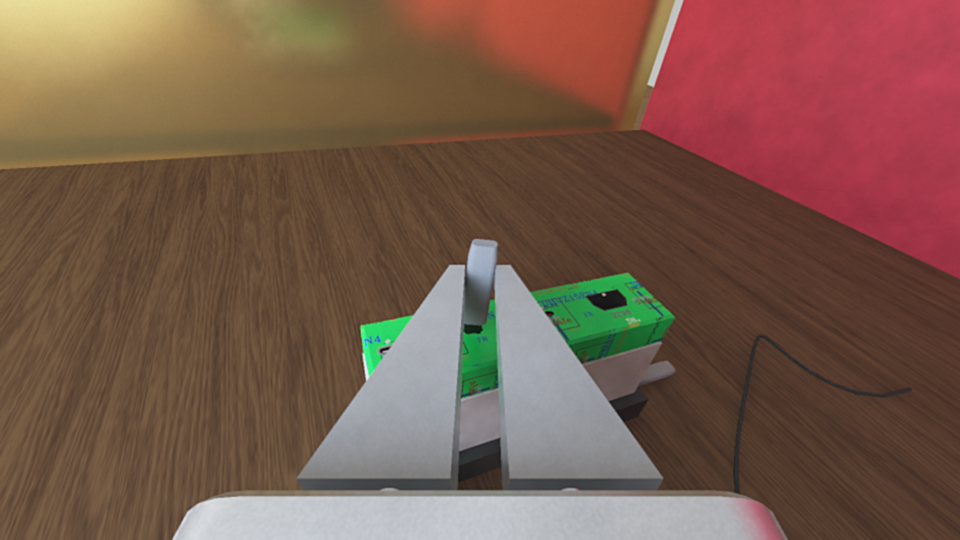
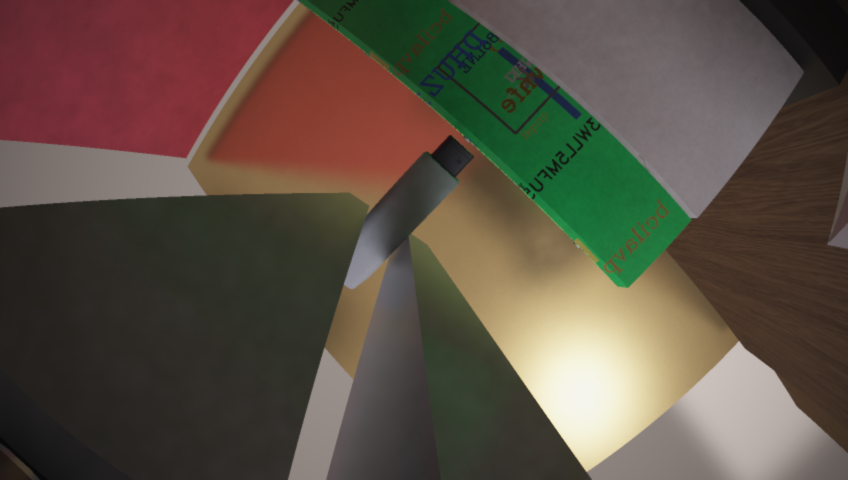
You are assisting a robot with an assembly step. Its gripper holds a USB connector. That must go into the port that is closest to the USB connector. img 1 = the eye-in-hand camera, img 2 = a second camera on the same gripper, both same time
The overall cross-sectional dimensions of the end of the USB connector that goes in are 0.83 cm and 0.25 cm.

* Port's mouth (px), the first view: x=473, y=330
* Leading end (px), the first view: x=472, y=331
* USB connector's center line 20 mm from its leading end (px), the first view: x=476, y=298
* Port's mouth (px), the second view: x=464, y=136
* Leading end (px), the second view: x=462, y=145
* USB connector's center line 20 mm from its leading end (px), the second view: x=407, y=203
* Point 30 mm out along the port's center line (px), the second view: x=386, y=223
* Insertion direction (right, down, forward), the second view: [0.66, -0.71, -0.25]
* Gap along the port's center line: 2.0 mm
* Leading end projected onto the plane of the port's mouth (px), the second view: x=468, y=139
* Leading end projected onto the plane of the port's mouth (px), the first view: x=471, y=334
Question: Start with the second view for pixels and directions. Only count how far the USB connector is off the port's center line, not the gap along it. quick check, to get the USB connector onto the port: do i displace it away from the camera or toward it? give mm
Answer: away from the camera, 2.6 mm
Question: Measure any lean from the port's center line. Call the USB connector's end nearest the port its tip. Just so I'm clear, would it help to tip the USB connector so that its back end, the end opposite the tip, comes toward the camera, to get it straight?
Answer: Yes
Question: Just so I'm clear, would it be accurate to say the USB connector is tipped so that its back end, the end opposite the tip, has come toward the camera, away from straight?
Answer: No
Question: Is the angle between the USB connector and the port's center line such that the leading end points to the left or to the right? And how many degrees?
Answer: Right, 1°
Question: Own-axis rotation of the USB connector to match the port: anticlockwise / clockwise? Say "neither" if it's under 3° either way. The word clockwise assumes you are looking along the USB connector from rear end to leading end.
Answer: Anticlockwise
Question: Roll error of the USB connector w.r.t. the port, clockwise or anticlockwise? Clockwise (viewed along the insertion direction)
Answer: Clockwise
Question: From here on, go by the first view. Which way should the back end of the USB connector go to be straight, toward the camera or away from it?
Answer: Toward the camera, by 2°.
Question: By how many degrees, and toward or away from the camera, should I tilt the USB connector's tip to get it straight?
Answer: 2 degrees, away from the camera.
